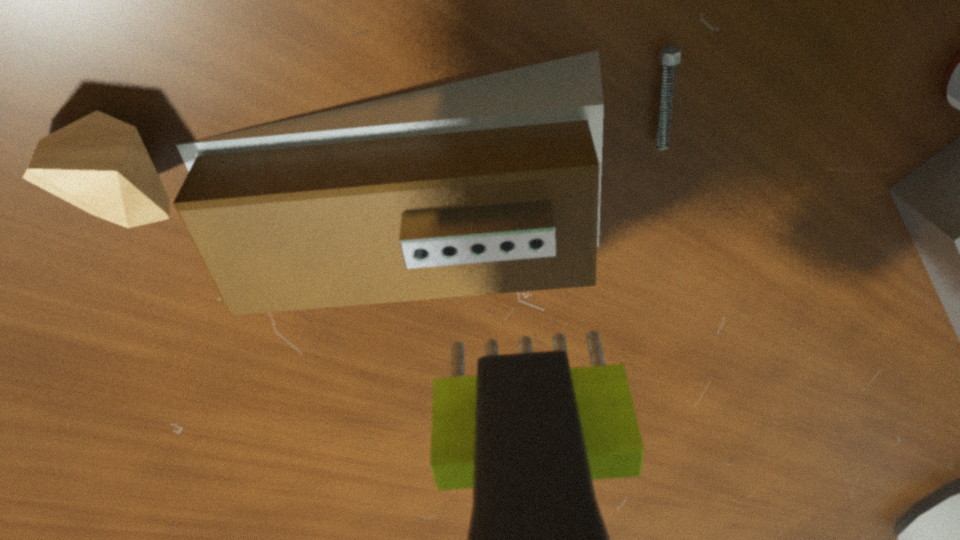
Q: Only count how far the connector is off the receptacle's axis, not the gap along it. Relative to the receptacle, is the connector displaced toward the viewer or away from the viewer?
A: Toward the viewer

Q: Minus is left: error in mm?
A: 6.6 mm

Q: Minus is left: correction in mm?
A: -6.6 mm

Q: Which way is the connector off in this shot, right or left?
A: It's off to the right.
